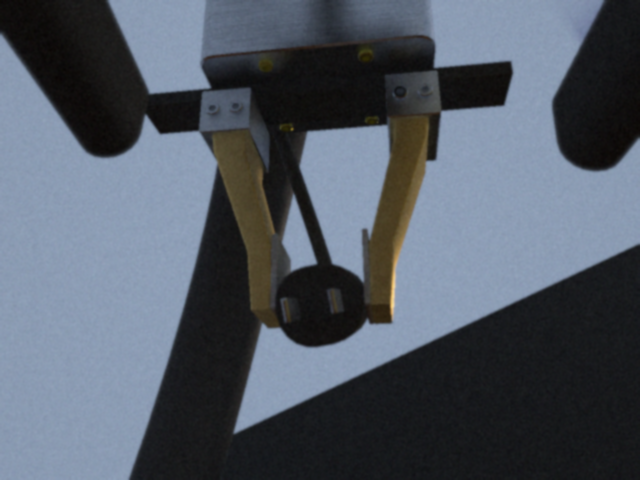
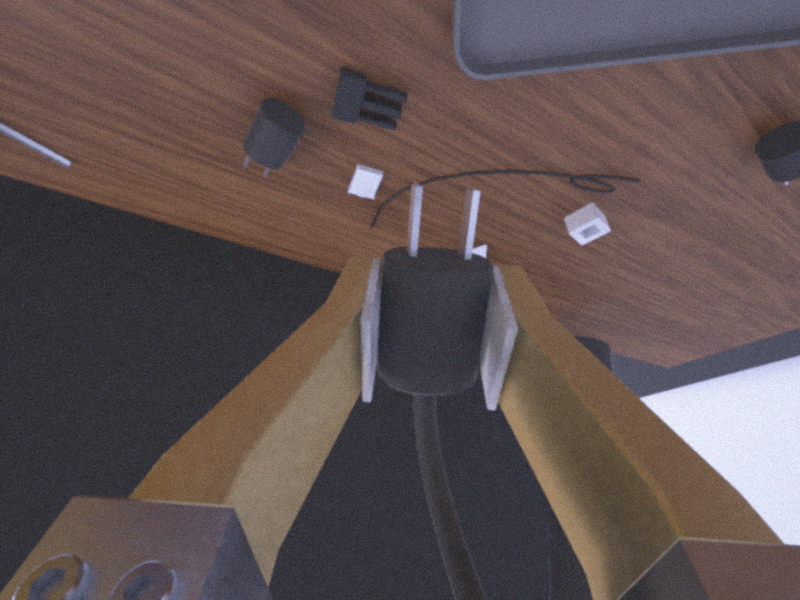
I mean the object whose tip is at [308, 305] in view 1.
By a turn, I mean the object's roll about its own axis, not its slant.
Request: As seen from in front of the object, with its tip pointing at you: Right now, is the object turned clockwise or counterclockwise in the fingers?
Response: Counterclockwise

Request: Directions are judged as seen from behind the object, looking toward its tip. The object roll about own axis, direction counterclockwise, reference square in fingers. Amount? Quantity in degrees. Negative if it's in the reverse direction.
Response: -8
